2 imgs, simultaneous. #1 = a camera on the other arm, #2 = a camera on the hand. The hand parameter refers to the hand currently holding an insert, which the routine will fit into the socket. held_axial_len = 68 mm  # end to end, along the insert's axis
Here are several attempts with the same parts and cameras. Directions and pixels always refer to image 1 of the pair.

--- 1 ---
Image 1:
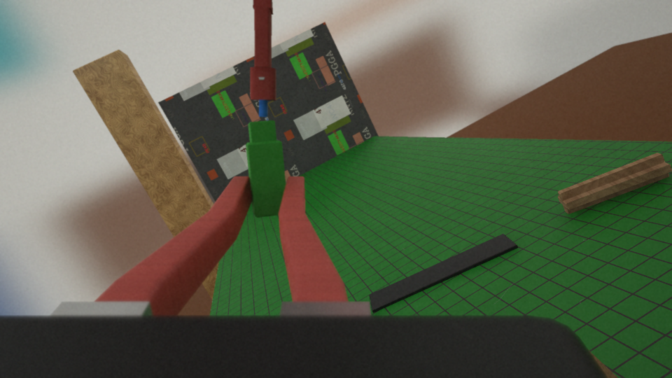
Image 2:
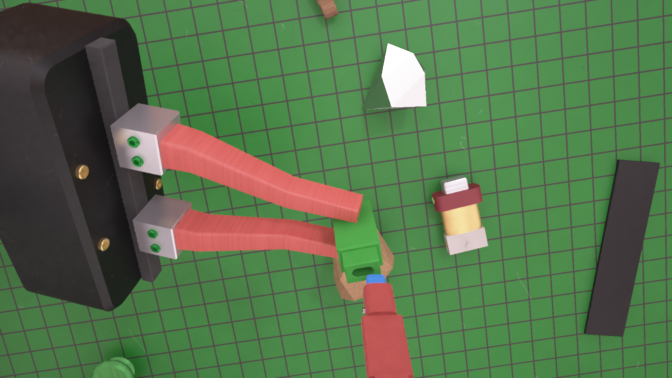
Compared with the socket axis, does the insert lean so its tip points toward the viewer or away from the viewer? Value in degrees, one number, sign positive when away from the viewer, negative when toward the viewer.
2

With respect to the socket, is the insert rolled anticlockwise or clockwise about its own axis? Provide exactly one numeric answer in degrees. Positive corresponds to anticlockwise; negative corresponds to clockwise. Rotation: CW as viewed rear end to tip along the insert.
-11

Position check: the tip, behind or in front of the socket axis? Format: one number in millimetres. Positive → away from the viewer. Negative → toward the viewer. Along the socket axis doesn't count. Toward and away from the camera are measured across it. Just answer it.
3.7

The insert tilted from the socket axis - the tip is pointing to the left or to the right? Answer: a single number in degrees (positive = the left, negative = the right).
6

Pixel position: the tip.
(263, 116)

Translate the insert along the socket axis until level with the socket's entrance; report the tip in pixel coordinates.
(263, 121)

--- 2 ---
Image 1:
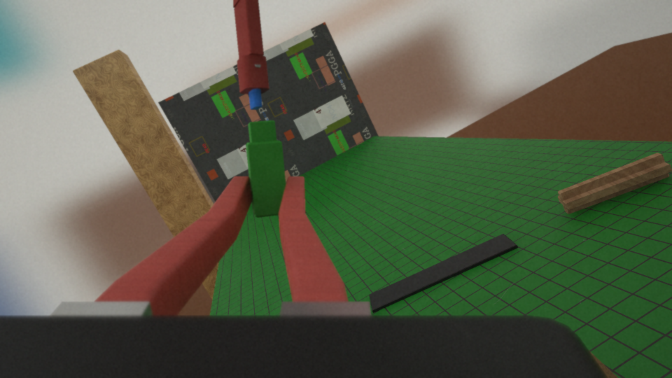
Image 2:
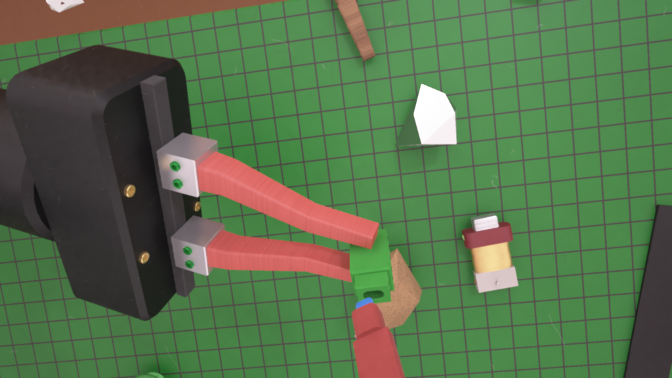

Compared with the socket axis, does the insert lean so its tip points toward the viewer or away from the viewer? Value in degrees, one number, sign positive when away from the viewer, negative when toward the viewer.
-8

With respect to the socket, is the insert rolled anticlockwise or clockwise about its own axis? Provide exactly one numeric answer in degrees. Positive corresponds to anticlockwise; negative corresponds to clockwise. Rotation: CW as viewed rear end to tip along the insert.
17

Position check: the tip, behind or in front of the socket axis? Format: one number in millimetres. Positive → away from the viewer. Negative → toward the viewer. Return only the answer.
-3.2

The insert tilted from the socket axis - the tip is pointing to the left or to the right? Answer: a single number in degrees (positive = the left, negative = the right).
0

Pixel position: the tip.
(256, 108)

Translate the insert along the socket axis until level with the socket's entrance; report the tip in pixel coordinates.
(257, 121)

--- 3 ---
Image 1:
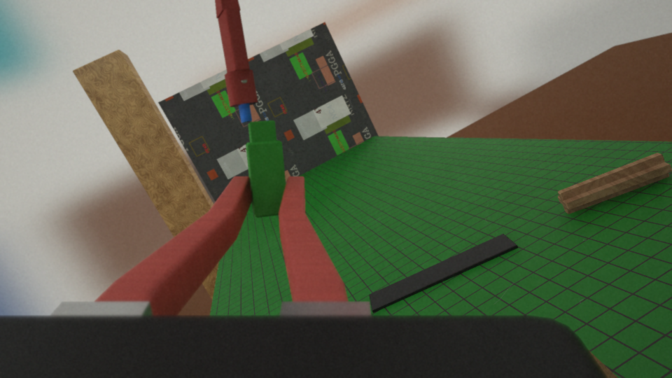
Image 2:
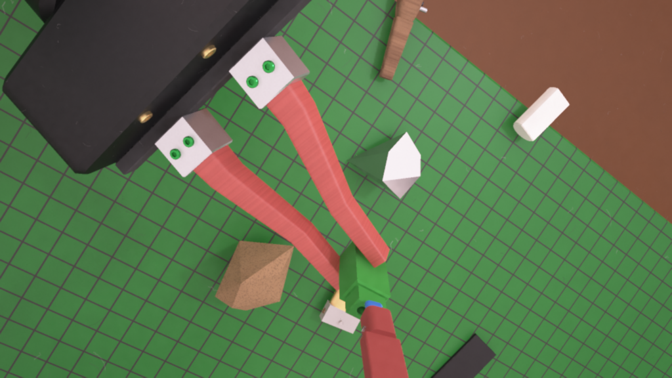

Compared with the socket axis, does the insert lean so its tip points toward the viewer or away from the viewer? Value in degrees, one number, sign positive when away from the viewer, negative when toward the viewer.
-1

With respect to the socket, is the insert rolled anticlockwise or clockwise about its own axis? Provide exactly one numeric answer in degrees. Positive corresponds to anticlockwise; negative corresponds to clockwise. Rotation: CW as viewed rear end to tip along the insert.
13

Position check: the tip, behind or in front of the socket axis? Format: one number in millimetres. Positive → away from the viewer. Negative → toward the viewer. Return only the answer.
-0.8

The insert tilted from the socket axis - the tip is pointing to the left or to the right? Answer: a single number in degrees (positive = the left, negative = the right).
-4

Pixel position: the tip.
(246, 121)

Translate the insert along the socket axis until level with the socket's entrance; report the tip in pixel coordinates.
(246, 122)

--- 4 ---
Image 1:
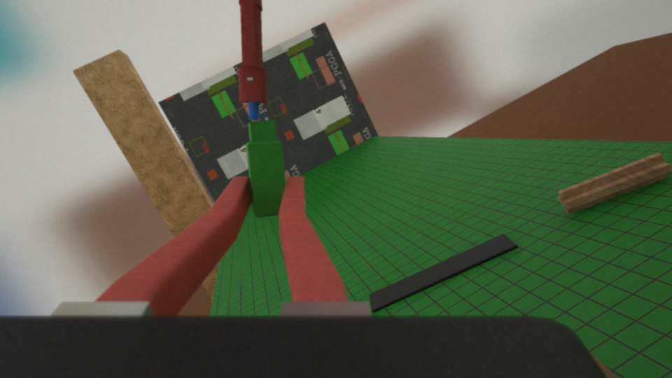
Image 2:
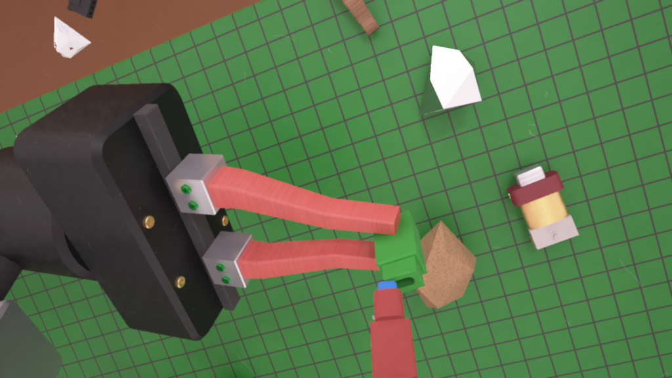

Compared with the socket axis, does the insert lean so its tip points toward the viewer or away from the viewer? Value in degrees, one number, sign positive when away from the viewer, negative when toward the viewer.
1

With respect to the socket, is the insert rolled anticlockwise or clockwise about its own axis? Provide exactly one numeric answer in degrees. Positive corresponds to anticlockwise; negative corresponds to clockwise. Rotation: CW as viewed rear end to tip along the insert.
-14

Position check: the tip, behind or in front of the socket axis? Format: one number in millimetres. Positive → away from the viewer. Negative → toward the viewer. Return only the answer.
-5.3

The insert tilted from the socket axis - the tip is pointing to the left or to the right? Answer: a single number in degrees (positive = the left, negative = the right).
4

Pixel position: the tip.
(254, 119)

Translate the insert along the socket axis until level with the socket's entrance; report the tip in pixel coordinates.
(254, 121)
